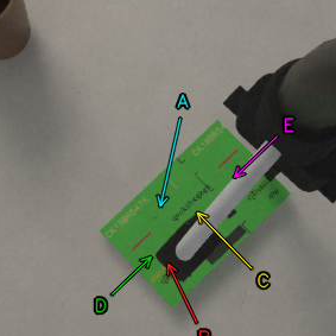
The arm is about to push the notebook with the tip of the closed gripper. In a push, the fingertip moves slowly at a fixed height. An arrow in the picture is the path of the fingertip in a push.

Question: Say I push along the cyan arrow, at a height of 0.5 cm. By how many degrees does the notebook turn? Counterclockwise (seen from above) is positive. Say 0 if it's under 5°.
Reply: 13
